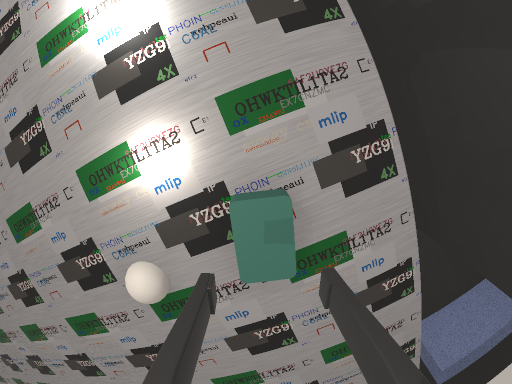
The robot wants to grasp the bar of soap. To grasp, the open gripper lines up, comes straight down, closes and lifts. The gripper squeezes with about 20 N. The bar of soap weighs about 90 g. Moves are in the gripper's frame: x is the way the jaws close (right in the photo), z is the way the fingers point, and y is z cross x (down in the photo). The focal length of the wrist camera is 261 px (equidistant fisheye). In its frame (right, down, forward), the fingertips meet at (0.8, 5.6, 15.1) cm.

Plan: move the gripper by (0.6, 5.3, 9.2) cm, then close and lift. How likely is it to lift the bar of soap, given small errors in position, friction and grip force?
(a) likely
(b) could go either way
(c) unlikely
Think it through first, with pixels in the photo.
Open fingertips: (235, 276) and (298, 273)
Their height above the table: 1.2 cm
Way in: clear.
The fingers overlap it by 1.2 cm from their tips.
Width at the pads: 5.3 cm
Once gripped, the pads press on it about 5° from head-on.
Weight: about 90 g
Center of mass: (263, 237), 4.0 cm horizontally from the middle of where it's gripped
The pads can hold that.
Answer: a
